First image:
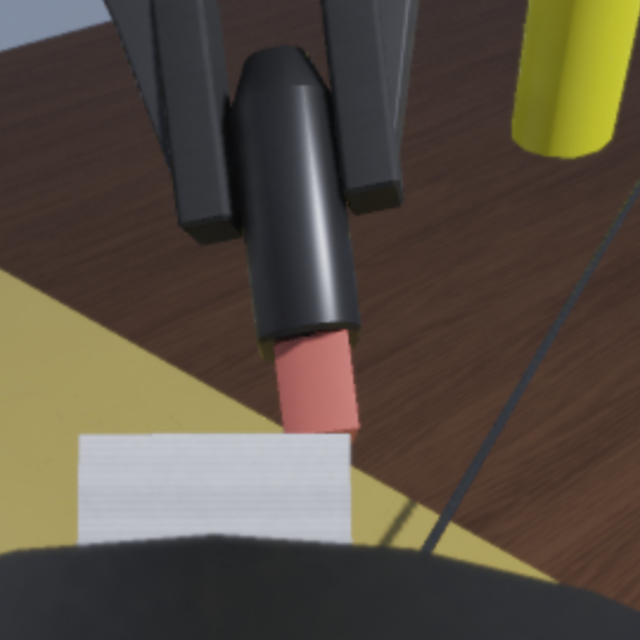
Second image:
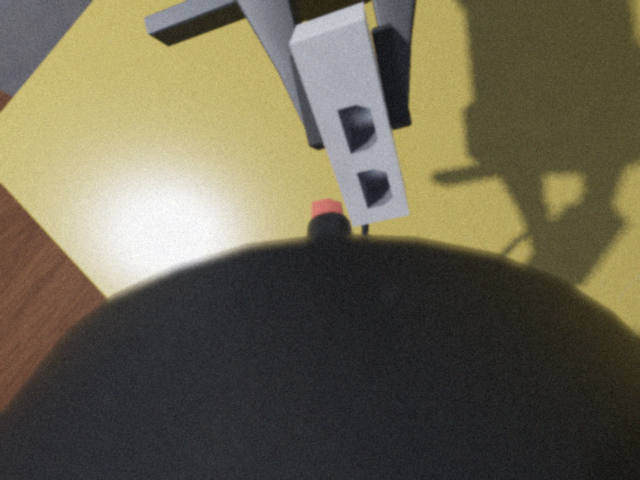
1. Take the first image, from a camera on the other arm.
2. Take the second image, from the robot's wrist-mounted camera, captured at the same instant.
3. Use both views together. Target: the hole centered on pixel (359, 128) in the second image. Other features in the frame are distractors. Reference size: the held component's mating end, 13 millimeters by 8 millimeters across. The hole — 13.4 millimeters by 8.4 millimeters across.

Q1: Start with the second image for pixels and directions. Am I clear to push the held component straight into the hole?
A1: No. Swing the held component's tail end 4° left and 9° to the far side, pivoting on its leading end. Turn it 6° counterclockwise, as seen from its tail end. Move the held component 6.8 mm right and 22.3 mm to the near side. Then guide it straight in.
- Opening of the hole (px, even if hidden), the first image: (200, 504)
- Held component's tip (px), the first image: (321, 441)
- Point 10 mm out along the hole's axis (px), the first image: (200, 399)
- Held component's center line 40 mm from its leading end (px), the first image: (278, 93)
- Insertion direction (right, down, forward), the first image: [0.00, 0.99, -0.13]
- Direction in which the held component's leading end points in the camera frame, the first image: [0.12, 0.99, -0.01]
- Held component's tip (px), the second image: (330, 218)
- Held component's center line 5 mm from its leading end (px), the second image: (330, 227)
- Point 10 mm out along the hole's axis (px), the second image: (359, 147)
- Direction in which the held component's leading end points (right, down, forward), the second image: [-0.01, -0.55, 0.84]
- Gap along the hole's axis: 10.8 mm
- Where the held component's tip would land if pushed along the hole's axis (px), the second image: (332, 196)
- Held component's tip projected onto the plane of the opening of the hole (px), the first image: (322, 535)

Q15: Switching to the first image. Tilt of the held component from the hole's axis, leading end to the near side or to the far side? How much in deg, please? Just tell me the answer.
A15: Far side, 7°

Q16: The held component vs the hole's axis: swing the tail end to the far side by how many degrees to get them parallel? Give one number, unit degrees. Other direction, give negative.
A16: +7

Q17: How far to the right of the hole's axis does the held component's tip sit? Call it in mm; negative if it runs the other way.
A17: +12.4
